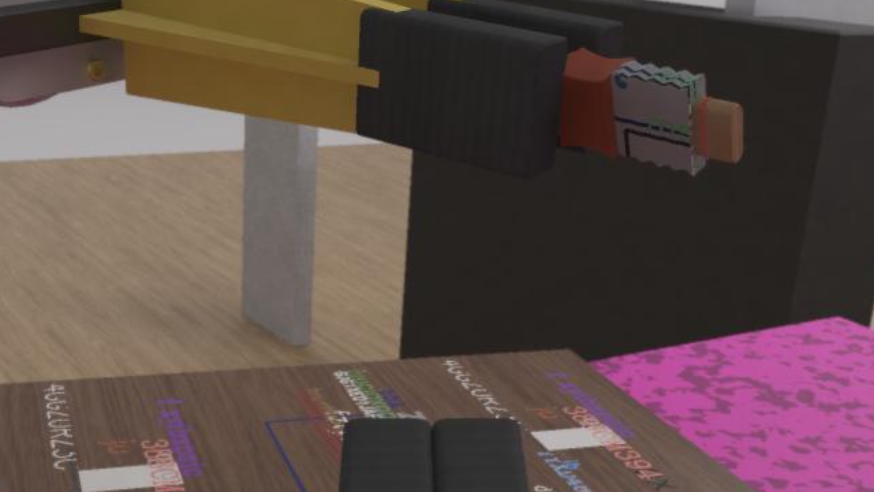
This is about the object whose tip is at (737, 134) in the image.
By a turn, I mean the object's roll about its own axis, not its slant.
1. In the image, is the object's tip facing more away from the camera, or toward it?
Toward
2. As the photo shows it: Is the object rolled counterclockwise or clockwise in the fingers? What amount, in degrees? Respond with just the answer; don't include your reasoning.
Counterclockwise, 20°
